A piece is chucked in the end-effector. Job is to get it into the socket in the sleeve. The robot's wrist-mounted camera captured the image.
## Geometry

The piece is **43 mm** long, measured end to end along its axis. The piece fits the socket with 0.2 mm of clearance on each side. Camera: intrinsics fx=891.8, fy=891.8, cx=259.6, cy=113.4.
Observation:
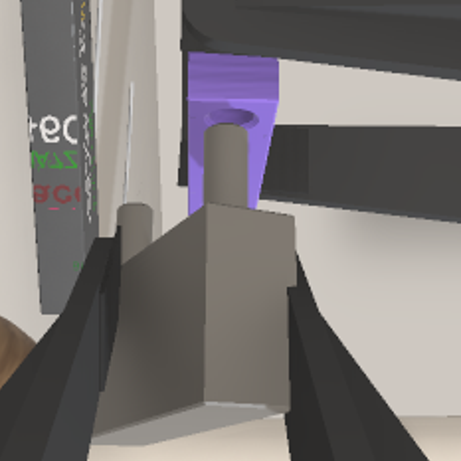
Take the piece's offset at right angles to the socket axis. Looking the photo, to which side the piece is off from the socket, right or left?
Left

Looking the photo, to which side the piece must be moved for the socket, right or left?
Right

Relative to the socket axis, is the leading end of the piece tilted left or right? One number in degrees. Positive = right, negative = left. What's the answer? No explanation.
0.0

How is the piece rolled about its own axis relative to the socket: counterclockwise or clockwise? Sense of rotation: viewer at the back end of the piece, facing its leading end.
Clockwise

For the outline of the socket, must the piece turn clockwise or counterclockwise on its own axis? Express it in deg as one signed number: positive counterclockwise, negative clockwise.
23.3

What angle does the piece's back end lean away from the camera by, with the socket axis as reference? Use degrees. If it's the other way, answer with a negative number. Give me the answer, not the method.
0.0

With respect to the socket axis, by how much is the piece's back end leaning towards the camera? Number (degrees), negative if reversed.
0.0

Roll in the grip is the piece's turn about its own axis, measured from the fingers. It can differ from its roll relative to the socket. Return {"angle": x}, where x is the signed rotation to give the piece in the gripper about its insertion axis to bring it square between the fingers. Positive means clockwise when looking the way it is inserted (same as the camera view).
{"angle": -23.3}

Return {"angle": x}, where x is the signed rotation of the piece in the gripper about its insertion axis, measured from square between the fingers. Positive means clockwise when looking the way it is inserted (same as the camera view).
{"angle": 23.3}
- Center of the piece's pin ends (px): [176, 172]
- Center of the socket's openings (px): [226, 168]
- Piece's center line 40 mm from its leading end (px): [168, 410]
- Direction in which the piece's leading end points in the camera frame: [-0.01, -0.90, 0.43]
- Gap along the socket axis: 1.7 mm
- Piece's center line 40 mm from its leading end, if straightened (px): [168, 410]
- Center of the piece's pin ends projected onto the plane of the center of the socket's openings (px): [176, 163]
